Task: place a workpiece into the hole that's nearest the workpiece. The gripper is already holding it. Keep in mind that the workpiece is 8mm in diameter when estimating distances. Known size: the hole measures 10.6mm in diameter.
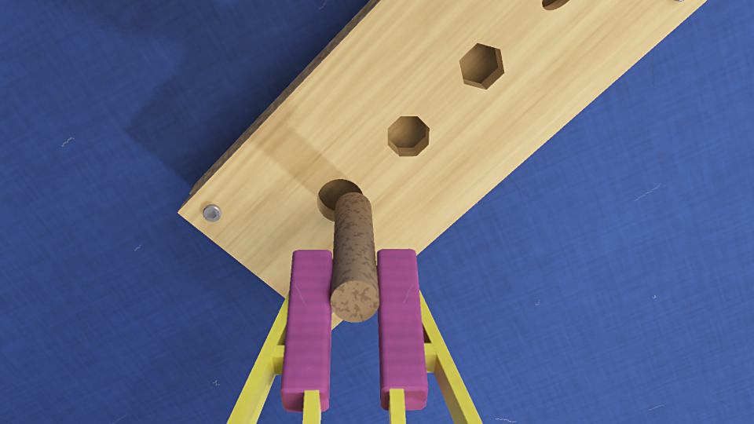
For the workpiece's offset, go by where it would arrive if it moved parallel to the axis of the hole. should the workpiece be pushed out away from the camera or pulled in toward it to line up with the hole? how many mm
pulled in toward the camera, 1.1 mm
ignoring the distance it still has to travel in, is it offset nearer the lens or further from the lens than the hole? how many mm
further from the lens, 1.1 mm
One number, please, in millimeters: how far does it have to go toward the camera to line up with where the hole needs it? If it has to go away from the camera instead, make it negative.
+1.1 mm
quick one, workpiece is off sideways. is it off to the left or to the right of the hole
to the right
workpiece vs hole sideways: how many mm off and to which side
2.9 mm, right
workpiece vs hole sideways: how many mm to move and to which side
2.9 mm, left
